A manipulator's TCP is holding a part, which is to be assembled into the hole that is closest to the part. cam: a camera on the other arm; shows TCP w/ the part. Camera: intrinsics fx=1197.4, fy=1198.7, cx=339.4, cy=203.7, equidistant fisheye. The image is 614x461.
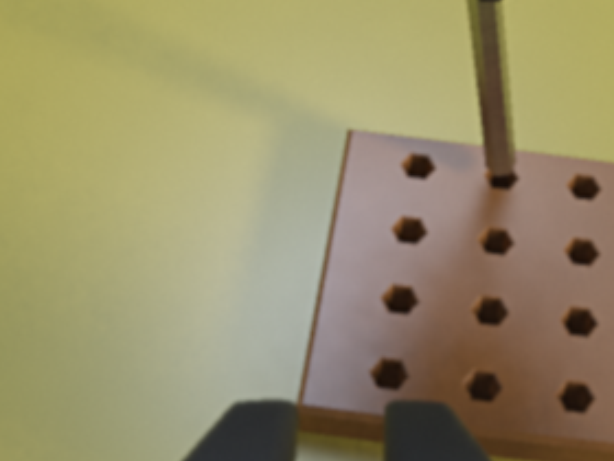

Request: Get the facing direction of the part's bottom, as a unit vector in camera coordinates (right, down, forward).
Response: [0.16, 0.63, 0.76]
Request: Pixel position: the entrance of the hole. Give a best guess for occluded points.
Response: (501, 176)
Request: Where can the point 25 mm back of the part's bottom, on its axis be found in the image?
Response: (493, 93)
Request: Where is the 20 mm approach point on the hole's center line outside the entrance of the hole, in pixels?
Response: (511, 124)
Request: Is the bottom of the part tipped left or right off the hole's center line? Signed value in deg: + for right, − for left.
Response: +11
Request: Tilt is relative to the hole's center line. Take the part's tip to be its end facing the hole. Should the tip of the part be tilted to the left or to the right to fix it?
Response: The tip should be tilted to the left.
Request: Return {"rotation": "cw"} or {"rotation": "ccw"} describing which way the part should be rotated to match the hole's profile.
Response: {"rotation": "cw"}
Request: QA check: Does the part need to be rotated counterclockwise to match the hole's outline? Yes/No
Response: No
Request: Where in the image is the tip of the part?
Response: (500, 166)
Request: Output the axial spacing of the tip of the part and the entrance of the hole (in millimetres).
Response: 4.1 mm
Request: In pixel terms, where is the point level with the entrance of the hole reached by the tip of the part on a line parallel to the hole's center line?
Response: (498, 176)
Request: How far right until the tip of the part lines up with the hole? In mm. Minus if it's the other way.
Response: +0.6
